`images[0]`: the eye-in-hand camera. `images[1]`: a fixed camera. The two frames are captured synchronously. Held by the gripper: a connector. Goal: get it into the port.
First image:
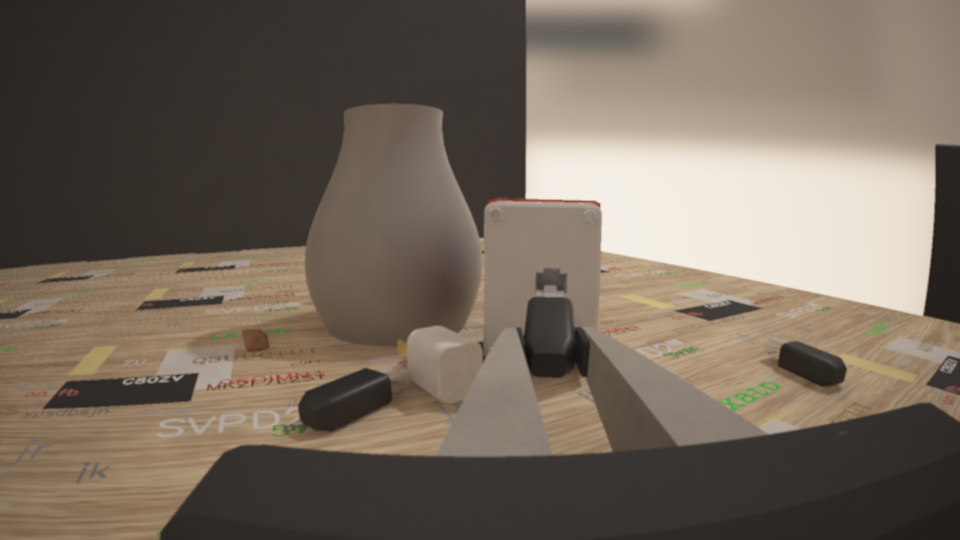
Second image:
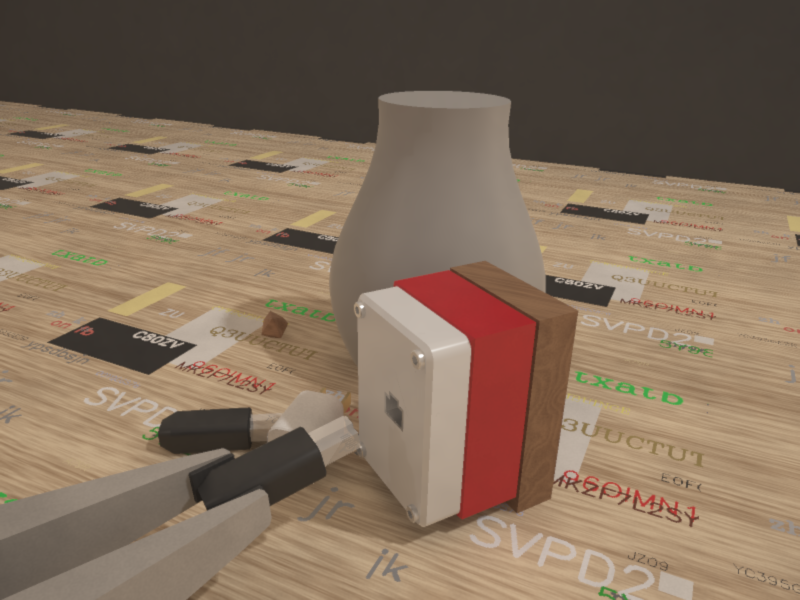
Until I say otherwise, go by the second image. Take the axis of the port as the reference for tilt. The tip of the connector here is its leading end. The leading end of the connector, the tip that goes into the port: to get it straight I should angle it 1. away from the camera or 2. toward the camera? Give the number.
1

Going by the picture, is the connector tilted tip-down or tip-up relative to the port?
tip-up

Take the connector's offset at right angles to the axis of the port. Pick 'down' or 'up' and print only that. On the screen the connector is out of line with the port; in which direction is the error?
down

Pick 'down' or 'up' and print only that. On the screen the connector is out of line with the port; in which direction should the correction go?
up

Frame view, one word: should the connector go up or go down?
up

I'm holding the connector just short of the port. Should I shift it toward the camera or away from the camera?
I should shift it toward the camera.
